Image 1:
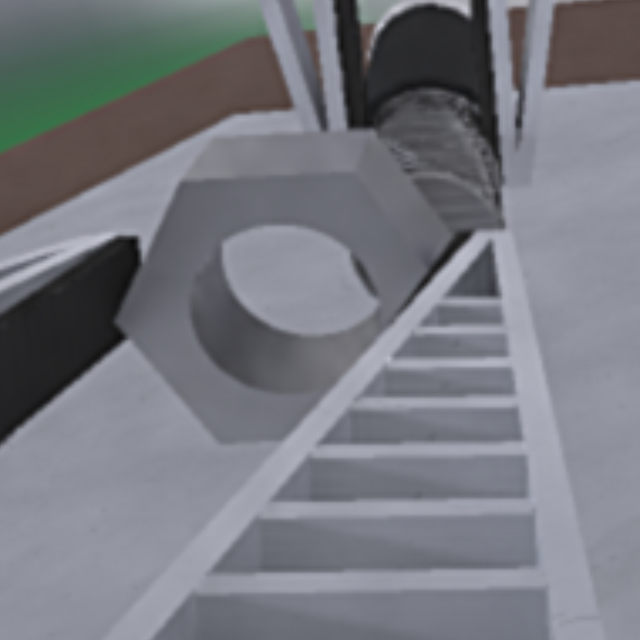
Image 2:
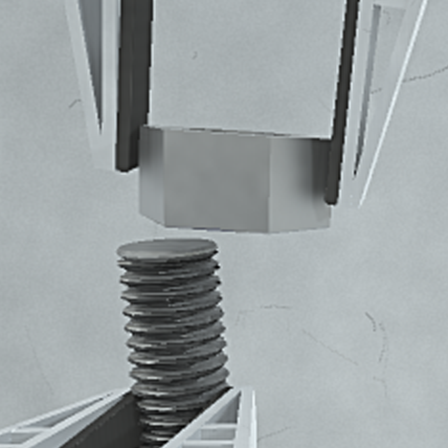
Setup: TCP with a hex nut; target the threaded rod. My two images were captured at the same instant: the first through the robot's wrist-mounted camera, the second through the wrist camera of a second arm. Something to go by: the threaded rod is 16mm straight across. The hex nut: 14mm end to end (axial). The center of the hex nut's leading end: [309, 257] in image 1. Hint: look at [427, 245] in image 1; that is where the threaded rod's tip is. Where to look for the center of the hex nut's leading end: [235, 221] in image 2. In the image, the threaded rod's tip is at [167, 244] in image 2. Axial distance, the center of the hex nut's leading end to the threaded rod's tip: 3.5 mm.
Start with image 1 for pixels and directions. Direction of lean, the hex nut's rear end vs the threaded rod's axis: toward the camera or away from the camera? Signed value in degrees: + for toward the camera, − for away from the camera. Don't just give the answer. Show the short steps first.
Leading end at [309, 257]
10 mm back along its center line: [292, 296]
If it were straight, that would be at [301, 293]
The difference has a component of 4.0 px away from the camera
At about 10.2 px/mm, that's 4.0 / 10.2 = 0.4 mm
Its rear end leans asin(0.4 / 10) = 2° that way, so its leading end points toward the camera
=> -2
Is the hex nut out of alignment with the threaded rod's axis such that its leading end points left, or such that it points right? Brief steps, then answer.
Leading end at [309, 257]
10 mm back along its center line: [292, 296]
If it were straight, that would be at [301, 293]
The difference has a component of 9.1 px left
At about 11.33 px/mm, that's 9.1 / 11.33 = 0.8 mm
Its rear end leans asin(0.8 / 10) = 5° that way, so its leading end points right
=> Right
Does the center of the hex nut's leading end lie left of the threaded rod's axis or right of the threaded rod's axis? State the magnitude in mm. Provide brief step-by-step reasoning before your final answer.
Leading end at [309, 257], threaded rod at [427, 245]
Gap along the axis ≈ 3.5 mm
Pushed straight on, it lands at [312, 246]
Its miss has a component of 114.2 px left
Scale that way ≈ 10.29 px/mm
Offset = 114.2 / 10.29 = 11.1 mm
=> Left, 11.1 mm
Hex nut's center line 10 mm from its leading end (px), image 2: [235, 156]
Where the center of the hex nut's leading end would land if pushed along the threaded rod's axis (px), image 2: [236, 244]
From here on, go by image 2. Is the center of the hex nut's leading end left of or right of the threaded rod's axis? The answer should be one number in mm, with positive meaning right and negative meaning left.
10.6
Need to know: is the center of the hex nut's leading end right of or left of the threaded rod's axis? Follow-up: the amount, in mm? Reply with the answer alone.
Right, 10.6 mm
